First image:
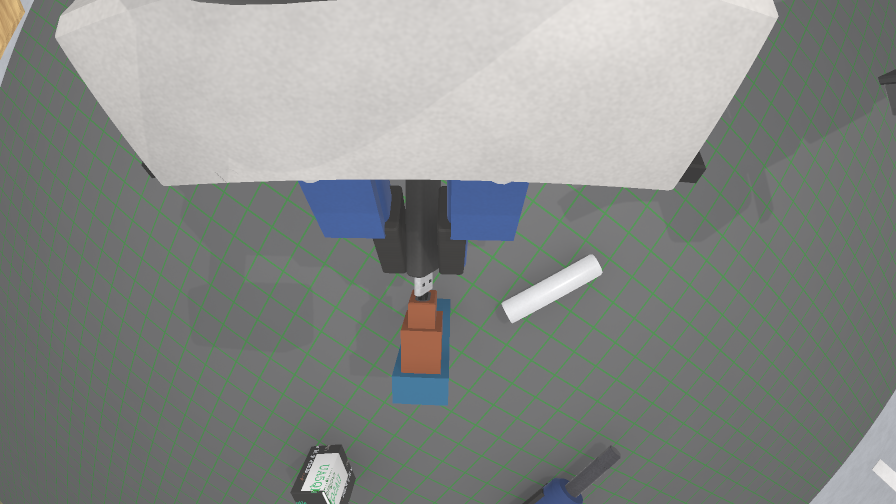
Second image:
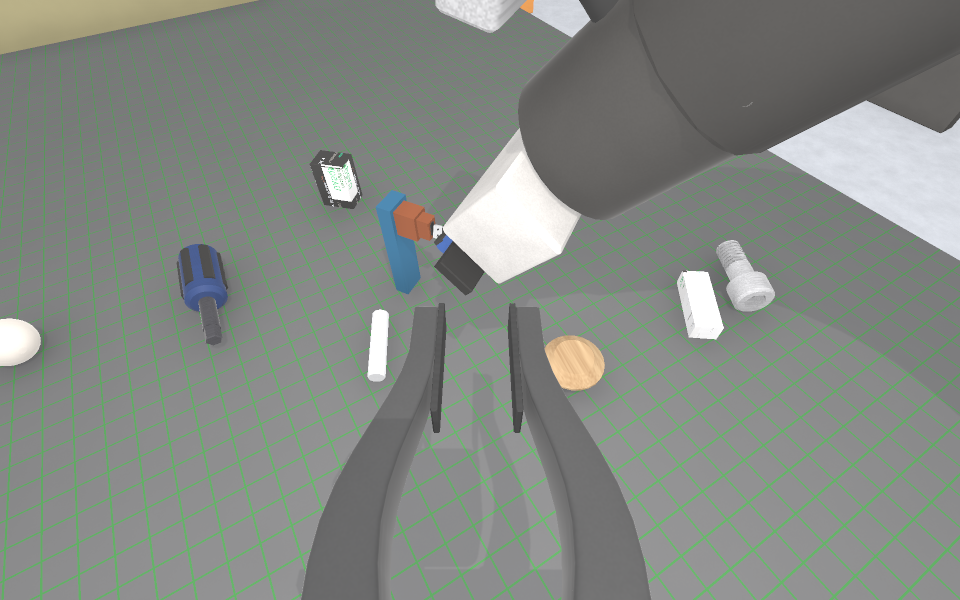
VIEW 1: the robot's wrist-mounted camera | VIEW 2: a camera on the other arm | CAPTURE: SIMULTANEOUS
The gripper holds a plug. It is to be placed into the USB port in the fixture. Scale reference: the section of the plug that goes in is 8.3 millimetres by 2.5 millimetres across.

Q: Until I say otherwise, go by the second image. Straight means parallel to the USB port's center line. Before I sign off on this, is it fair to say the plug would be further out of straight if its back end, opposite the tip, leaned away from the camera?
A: No
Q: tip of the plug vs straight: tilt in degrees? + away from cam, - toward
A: +4°
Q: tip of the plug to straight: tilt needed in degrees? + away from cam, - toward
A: -4°
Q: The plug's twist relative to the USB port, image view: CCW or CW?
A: CW
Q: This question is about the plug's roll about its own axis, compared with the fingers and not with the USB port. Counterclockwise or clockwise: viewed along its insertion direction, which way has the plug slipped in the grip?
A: It has slipped clockwise in the grip.
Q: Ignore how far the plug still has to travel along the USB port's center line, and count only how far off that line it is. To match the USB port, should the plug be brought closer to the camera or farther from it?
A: Closer
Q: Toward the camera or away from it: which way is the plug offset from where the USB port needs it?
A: Away
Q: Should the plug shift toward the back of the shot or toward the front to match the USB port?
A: Toward the front
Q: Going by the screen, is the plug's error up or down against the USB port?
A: The error is down on the screen.
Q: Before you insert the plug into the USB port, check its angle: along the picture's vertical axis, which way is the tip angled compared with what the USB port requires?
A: Down
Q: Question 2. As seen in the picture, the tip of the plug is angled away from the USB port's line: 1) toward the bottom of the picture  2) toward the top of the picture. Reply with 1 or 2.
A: 1
